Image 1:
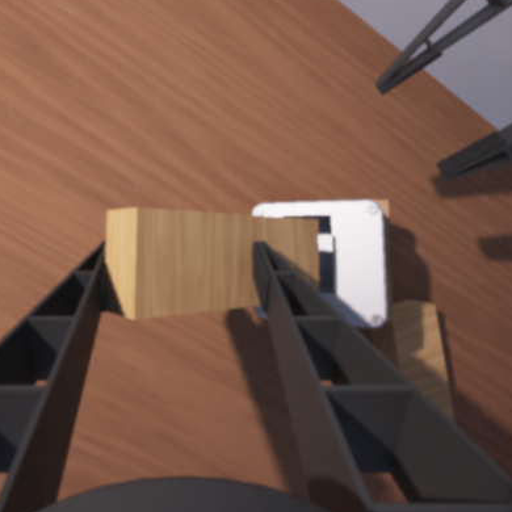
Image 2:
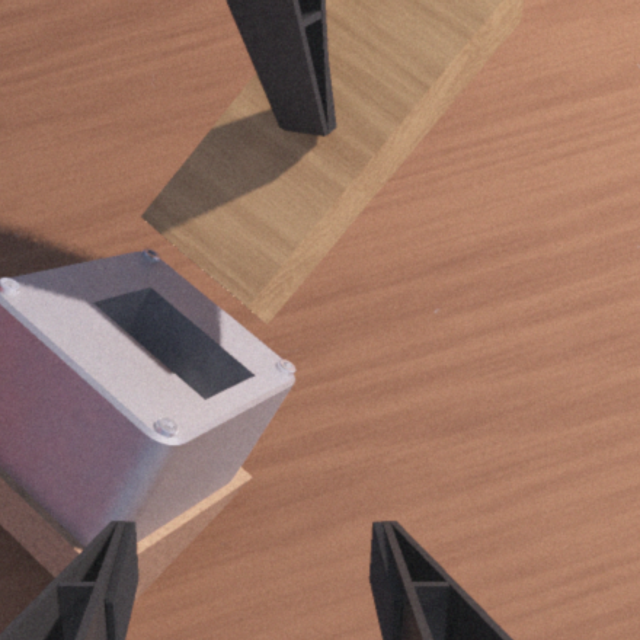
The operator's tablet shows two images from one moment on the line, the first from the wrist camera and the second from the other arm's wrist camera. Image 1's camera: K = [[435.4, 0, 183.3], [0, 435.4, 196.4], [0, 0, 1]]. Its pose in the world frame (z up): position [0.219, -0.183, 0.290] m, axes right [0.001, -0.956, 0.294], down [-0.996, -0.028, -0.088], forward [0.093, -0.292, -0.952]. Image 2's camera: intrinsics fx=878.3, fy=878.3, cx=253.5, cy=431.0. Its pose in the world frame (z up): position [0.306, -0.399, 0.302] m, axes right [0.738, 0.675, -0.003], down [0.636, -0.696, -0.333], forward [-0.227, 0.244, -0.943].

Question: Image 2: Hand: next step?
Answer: Tilt the held insert's tail end 11.9° left and 25.5° toward the camera, pivoting on its leading end. Then guide it straight in.
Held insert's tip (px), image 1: [300, 257]
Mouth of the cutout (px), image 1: [307, 253]
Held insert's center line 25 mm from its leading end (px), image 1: [269, 258]
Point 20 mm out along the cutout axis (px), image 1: [301, 254]
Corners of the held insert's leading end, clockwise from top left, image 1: [282, 220], [318, 219], [319, 298], [283, 293]
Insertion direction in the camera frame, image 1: [0.42, 0.08, 0.90]
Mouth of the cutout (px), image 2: [176, 339]
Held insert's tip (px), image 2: [205, 272]
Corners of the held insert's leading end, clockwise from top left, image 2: [140, 216], [247, 307], [267, 324], [168, 241]
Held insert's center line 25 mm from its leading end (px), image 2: [261, 204]
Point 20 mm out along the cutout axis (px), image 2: [203, 287]
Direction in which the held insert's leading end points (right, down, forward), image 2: [-0.64, 0.76, 0.10]
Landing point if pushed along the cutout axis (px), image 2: [172, 336]
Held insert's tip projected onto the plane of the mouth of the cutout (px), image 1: [307, 256]
